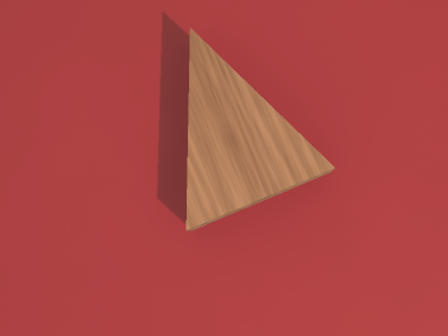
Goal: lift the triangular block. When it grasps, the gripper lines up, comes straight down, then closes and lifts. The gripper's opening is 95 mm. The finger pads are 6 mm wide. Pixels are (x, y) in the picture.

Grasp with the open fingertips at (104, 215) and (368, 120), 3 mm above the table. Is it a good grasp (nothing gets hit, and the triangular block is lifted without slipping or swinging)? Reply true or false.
true
